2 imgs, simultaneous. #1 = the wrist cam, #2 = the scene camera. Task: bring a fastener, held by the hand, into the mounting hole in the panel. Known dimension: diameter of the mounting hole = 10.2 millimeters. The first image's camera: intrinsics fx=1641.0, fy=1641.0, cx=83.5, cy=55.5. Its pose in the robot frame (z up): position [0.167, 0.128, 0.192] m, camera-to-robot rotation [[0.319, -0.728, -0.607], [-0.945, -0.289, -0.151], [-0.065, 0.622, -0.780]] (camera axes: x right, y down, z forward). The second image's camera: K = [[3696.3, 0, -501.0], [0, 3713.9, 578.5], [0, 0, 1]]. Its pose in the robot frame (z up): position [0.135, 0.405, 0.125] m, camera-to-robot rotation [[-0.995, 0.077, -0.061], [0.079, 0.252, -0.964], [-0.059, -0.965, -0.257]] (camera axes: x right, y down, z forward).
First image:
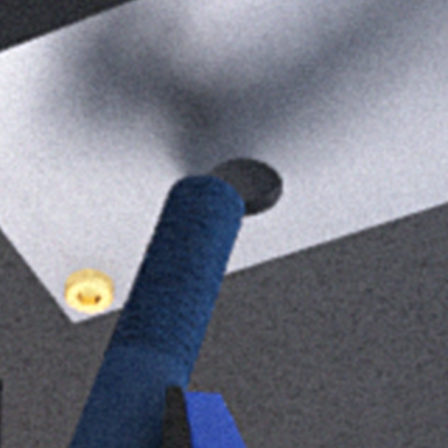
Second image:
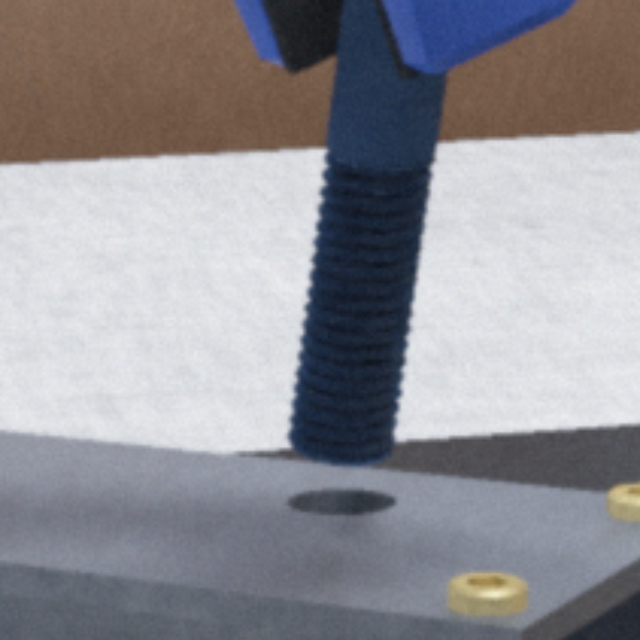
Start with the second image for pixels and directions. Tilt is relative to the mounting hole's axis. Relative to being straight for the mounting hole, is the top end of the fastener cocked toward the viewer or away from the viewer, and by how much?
Toward the viewer, 11.4°
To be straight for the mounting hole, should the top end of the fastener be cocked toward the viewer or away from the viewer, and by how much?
Away from the viewer, 11.4°
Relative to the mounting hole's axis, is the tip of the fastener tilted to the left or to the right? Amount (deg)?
Left, 7.0 deg
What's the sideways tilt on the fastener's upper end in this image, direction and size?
Right, 7.0°
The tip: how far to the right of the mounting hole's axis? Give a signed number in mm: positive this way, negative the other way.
-0.1
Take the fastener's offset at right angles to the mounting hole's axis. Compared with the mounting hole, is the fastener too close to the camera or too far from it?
Too close
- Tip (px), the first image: (206, 203)
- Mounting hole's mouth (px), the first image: (243, 187)
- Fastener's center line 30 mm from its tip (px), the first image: (141, 381)
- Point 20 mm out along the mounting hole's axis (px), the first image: (244, 303)
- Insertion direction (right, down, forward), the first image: [0.07, -0.62, 0.78]
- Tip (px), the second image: (339, 445)
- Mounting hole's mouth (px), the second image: (341, 501)
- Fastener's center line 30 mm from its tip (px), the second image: (382, 139)
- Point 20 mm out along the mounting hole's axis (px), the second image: (341, 292)
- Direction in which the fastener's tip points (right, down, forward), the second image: [-0.02, 0.89, 0.46]
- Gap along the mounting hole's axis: 6.8 mm
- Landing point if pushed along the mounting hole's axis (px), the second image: (340, 517)
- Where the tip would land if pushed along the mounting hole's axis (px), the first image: (207, 165)
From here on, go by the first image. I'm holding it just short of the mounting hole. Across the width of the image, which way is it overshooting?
To the left.
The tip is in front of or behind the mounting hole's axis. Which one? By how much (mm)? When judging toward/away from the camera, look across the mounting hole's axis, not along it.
In front, 3.8 mm
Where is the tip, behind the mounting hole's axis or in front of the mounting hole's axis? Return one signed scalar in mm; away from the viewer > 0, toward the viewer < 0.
-3.8
